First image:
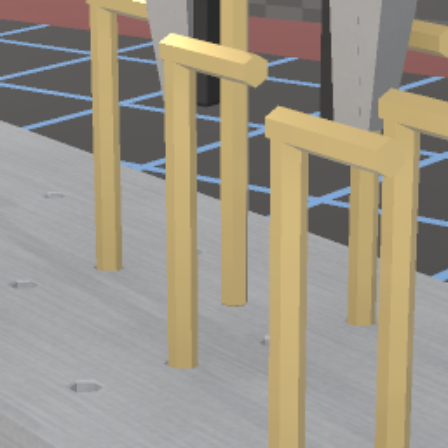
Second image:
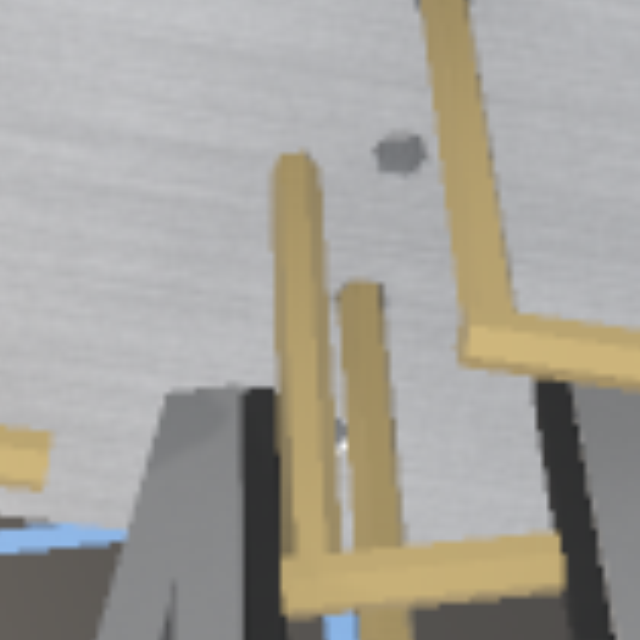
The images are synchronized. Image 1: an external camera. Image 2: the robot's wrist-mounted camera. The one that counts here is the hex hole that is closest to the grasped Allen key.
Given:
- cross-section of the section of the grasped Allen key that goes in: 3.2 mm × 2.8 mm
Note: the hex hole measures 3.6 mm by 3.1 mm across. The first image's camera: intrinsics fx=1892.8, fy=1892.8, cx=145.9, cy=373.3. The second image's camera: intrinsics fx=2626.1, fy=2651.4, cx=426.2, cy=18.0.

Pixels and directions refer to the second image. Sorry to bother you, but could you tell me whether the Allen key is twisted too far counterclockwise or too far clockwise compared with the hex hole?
Counterclockwise
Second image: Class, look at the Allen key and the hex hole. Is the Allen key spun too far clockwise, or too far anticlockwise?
anticlockwise
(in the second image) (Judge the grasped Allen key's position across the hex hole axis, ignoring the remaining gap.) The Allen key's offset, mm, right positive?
-7 mm
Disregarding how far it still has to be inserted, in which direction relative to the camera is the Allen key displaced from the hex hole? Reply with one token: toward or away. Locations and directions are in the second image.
toward
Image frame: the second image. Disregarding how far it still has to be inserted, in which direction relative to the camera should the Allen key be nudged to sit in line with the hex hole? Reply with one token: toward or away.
away
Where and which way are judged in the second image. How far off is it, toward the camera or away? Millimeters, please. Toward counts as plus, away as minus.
+1 mm
